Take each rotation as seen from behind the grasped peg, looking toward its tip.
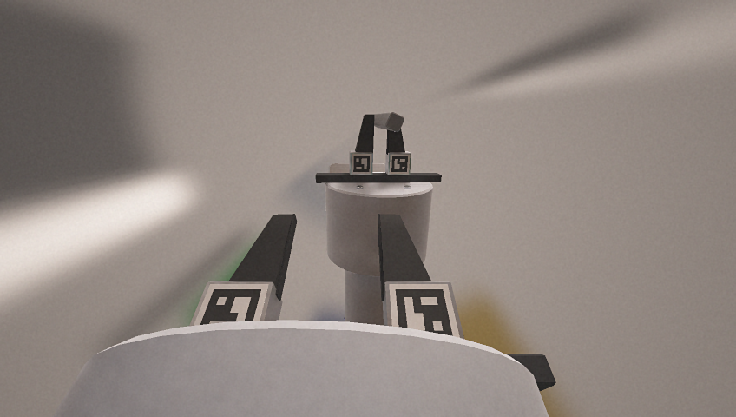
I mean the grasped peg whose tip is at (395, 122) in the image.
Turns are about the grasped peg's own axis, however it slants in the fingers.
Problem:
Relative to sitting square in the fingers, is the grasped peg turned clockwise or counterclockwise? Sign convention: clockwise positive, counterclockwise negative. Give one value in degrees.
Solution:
-23
